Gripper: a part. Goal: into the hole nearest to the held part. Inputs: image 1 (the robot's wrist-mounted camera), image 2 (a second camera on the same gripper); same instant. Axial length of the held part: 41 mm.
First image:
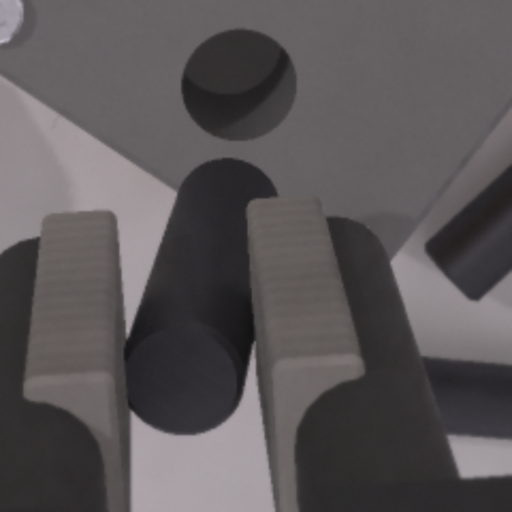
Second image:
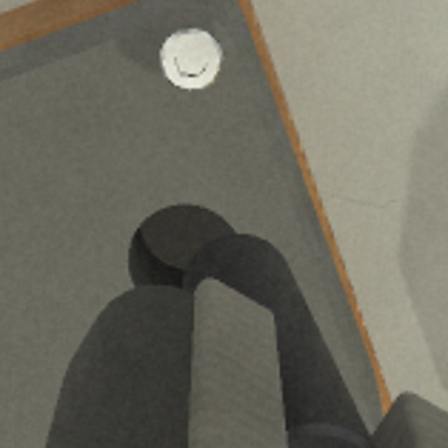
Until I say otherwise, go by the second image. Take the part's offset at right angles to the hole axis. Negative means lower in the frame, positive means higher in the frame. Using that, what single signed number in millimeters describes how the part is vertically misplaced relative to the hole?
+3.6 mm
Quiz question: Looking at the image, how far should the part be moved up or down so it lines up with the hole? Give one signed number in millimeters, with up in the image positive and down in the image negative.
-3.6 mm
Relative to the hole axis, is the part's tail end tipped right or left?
right
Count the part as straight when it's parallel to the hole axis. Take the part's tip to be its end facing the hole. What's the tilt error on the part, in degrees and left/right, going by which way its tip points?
8° left
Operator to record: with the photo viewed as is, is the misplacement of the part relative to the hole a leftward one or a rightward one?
Rightward
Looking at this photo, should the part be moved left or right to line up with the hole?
It should be moved left.
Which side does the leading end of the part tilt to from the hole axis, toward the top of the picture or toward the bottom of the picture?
up
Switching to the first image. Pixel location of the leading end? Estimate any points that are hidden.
(228, 205)
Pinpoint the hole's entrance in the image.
(239, 85)
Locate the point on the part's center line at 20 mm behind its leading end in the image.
(207, 282)
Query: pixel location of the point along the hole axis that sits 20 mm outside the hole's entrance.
(253, 141)
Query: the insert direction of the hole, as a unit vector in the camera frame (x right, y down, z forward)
[-0.02, -0.34, 0.94]
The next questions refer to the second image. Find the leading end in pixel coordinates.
(236, 284)
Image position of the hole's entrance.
(185, 260)
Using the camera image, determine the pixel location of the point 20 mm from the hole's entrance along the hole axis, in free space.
(177, 317)
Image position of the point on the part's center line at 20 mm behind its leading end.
(269, 371)
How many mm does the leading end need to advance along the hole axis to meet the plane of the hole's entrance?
21.2 mm
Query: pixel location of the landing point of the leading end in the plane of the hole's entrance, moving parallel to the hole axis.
(237, 227)
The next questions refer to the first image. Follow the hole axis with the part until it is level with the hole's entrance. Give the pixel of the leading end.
(215, 141)
